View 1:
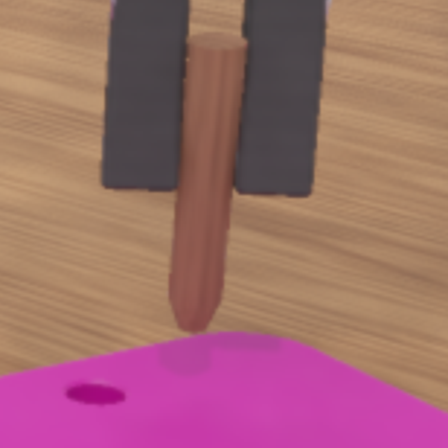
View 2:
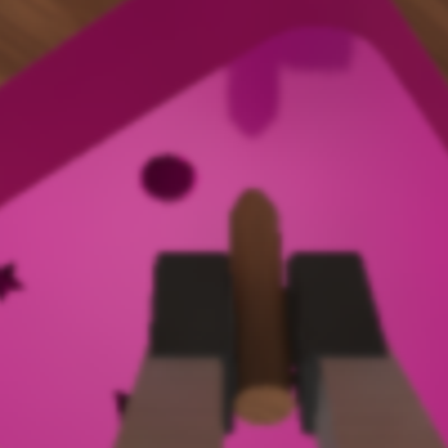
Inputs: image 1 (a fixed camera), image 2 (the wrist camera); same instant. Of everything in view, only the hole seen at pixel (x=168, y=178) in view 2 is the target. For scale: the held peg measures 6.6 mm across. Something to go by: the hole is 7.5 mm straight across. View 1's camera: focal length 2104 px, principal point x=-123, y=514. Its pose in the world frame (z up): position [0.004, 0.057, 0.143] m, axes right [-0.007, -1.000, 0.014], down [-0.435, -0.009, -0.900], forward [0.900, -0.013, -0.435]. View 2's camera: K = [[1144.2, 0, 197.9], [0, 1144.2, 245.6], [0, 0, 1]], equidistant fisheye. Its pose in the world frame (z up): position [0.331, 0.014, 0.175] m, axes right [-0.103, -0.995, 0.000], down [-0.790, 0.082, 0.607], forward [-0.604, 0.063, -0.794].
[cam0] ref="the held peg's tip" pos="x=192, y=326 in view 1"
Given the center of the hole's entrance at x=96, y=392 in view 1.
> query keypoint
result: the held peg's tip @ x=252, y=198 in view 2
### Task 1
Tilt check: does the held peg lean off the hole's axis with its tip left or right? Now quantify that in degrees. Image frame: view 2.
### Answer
0 degrees
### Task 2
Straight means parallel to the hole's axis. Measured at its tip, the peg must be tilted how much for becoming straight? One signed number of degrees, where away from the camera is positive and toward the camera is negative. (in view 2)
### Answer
+4°
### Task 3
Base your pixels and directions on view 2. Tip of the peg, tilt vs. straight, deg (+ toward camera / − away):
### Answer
4°
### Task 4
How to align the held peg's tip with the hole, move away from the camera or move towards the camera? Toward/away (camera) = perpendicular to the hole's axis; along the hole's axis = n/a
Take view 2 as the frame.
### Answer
Away
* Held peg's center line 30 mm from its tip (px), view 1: x=213, y=88
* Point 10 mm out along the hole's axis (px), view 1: x=100, y=315
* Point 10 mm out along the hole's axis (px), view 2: x=166, y=221
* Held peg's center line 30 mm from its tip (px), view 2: x=262, y=368
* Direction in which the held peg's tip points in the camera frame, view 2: [0.00, -0.66, 0.75]
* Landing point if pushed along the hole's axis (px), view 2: x=250, y=163
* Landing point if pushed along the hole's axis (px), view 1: x=187, y=388
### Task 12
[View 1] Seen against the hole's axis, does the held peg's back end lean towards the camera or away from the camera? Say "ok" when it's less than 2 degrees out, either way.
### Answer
Towards
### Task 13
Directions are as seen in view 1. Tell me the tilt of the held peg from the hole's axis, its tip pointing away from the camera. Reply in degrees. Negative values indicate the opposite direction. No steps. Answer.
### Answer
4
